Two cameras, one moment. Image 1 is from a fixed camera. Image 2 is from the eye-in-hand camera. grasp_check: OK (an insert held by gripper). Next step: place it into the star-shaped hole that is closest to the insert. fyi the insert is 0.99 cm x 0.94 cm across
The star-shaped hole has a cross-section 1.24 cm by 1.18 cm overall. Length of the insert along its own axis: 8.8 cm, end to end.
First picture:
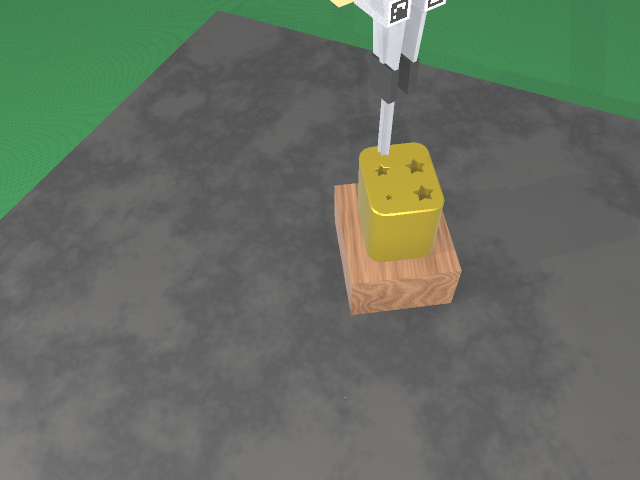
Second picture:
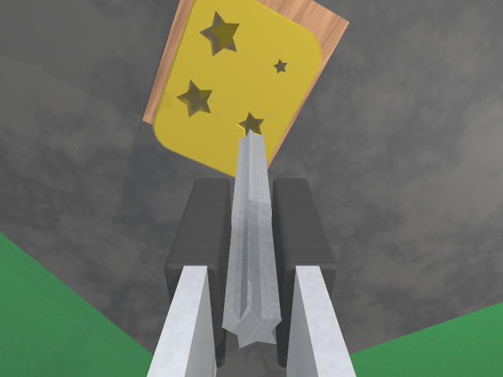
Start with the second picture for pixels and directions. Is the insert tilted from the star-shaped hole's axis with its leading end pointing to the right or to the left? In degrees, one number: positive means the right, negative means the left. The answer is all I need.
0
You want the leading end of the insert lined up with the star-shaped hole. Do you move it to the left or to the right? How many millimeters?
left, 0.3 mm
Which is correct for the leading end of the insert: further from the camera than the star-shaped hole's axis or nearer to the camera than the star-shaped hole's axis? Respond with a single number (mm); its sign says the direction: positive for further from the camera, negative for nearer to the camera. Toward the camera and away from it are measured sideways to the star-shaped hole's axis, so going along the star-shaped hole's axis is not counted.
-0.5
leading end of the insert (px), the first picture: [383, 151]
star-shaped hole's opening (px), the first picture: [382, 170]
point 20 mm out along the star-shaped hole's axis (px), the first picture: [383, 153]
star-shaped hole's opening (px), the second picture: [251, 125]
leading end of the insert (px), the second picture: [252, 140]
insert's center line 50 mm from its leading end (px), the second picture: [252, 202]
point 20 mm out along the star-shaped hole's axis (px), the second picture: [251, 140]
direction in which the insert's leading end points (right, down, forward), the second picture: [0.00, -0.47, 0.88]
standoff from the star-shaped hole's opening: 22.1 mm
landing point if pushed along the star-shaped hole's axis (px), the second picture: [252, 124]
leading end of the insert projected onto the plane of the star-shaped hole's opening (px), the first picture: [382, 170]
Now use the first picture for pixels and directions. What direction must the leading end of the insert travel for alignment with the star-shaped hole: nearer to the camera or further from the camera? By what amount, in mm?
further, 0.6 mm
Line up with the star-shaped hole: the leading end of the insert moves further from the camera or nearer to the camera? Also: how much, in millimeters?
further, 0.6 mm
